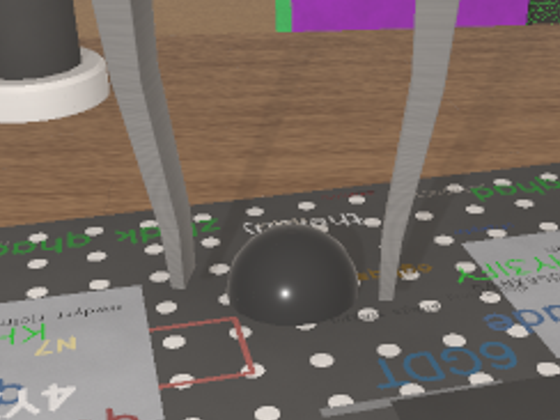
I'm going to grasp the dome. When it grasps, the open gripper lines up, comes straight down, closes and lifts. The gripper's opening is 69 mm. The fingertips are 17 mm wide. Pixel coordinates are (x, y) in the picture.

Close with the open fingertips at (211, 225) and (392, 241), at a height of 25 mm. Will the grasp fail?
Yes.
